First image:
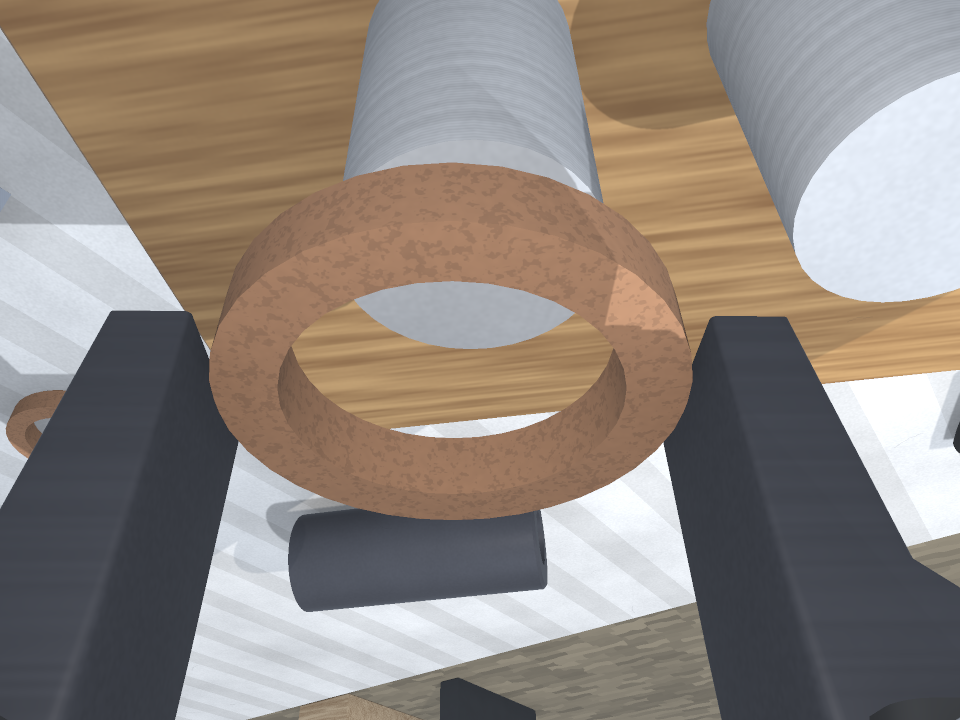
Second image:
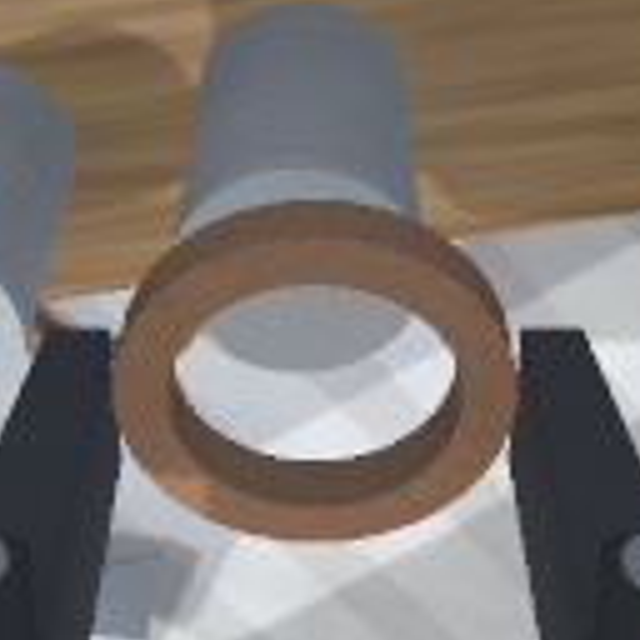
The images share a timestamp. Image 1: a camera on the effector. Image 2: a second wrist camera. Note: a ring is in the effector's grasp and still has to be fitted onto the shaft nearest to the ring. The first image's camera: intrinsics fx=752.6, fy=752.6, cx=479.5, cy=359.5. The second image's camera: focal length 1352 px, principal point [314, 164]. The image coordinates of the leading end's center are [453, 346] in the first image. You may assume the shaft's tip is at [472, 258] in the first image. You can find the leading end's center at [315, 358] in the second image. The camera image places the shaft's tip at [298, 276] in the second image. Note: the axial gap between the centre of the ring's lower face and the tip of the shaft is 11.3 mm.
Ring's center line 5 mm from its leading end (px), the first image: [453, 396]
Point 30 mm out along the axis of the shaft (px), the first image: [476, 570]
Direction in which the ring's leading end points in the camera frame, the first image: [-0.02, -0.76, 0.65]
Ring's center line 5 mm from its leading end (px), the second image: [315, 395]
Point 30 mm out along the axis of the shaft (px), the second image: [294, 506]
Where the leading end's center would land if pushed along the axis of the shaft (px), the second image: [315, 282]
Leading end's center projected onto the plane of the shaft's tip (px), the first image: [454, 252]

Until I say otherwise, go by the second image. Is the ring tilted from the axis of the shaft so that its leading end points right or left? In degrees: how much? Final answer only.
0°

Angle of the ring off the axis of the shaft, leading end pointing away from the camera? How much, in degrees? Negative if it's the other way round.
0

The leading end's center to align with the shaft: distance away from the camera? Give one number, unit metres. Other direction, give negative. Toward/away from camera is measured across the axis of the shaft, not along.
-0.001

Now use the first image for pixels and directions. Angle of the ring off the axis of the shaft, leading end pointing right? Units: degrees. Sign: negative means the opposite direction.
0
